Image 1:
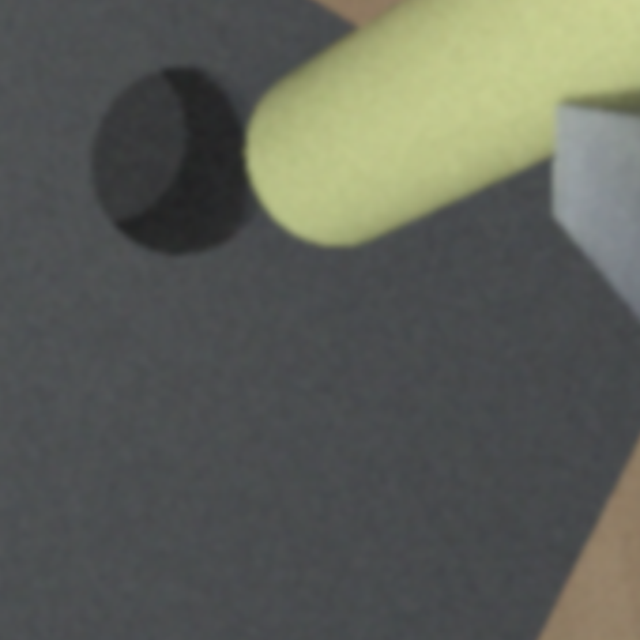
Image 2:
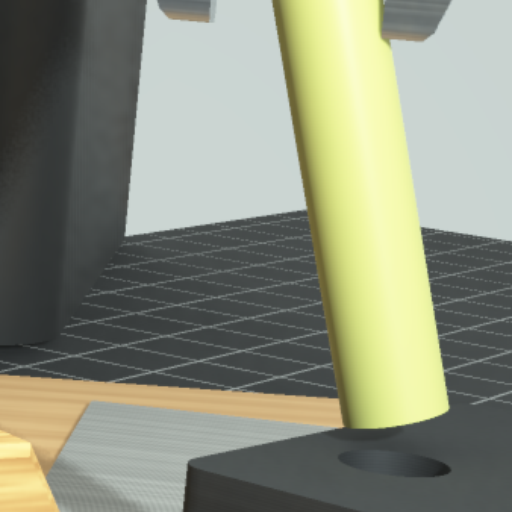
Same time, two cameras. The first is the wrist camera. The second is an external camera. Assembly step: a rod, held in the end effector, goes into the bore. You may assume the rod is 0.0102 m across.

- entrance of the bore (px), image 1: (183, 160)
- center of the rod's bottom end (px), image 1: (334, 154)
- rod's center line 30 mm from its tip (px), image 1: (550, 33)
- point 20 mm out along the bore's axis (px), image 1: (302, 196)
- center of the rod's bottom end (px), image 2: (395, 415)
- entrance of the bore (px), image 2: (394, 463)
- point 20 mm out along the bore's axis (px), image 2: (419, 252)
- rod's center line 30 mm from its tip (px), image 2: (345, 107)
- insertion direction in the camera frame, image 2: [-0.08, 0.97, 0.21]
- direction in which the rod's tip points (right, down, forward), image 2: [0.19, 0.97, 0.16]
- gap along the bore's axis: 2.9 mm
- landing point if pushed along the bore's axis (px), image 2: (392, 445)
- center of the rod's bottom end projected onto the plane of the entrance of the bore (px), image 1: (317, 149)
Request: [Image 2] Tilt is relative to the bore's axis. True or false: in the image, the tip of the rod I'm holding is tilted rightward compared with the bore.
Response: True
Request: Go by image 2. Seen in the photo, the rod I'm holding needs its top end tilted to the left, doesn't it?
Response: No
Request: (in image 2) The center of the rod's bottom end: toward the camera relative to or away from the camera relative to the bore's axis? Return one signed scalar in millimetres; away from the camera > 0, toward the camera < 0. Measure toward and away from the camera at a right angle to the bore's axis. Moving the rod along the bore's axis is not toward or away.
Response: 7.9
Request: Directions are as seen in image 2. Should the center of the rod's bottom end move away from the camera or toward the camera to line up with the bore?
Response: toward
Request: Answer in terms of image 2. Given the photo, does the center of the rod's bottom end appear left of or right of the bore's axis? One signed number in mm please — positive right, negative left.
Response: -0.4
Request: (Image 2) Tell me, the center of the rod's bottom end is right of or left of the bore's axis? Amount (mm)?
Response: left, 0.4 mm
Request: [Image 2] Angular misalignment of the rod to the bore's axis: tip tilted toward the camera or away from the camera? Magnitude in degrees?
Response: toward, 0.3°
